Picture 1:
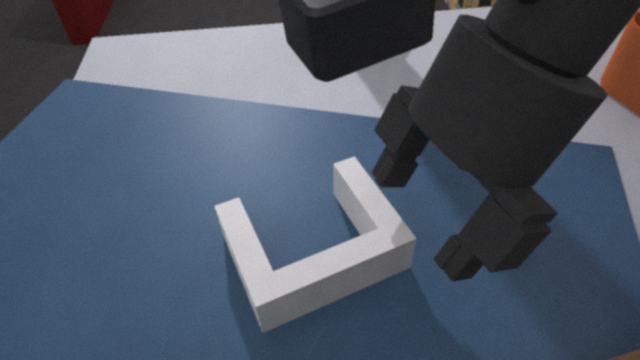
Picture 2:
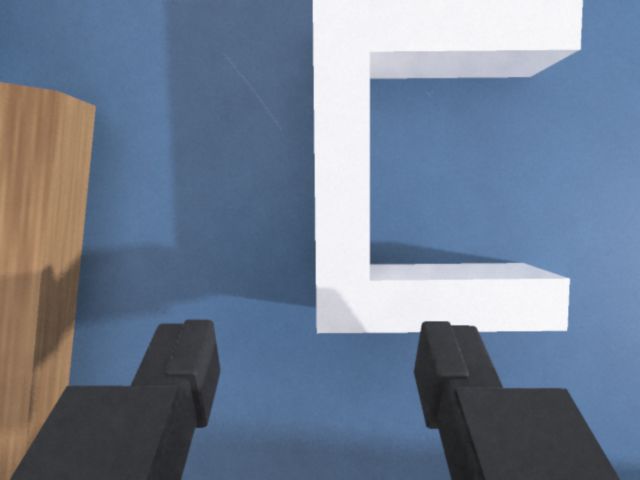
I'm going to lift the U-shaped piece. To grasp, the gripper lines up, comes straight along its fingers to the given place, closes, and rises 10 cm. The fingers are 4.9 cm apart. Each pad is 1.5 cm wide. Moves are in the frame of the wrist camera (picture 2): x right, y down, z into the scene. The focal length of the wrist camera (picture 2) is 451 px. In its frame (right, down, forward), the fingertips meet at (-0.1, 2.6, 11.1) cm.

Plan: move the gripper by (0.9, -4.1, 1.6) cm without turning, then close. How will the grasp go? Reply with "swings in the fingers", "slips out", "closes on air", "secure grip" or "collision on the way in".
secure grip

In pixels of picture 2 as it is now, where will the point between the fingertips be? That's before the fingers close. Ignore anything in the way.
(349, 187)

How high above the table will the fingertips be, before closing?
2.5 cm

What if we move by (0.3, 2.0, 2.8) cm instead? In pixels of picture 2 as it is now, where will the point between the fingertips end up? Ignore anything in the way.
(328, 391)
